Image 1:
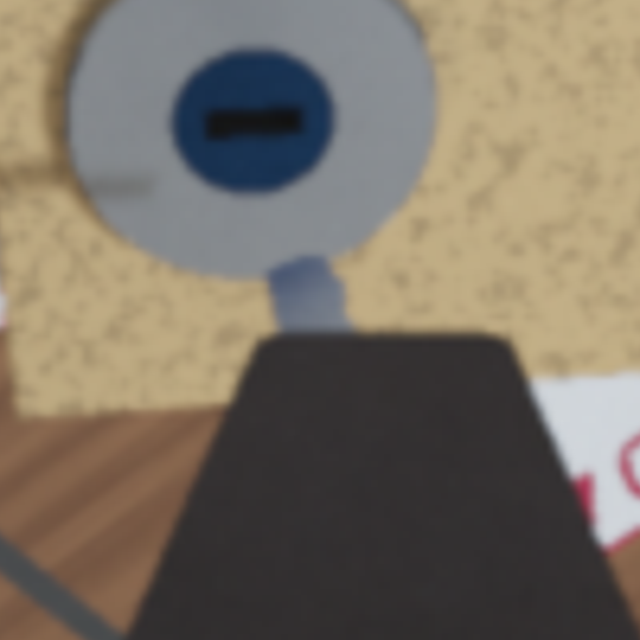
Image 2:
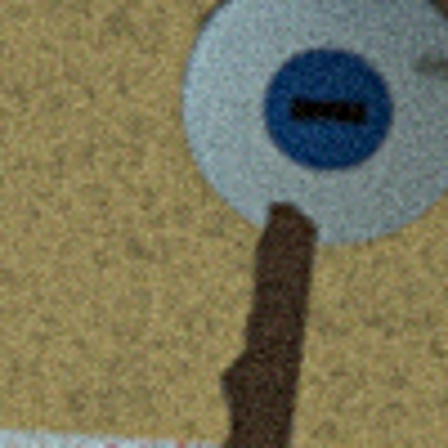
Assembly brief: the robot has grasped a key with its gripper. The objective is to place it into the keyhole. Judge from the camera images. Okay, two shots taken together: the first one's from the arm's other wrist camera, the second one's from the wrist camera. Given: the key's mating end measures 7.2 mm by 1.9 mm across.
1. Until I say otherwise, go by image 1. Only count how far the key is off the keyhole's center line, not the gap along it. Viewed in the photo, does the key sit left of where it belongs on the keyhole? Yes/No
No
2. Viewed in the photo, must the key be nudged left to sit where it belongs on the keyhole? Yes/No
Yes
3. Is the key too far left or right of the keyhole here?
right
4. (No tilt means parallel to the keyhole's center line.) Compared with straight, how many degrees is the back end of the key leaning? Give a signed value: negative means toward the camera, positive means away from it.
-14°
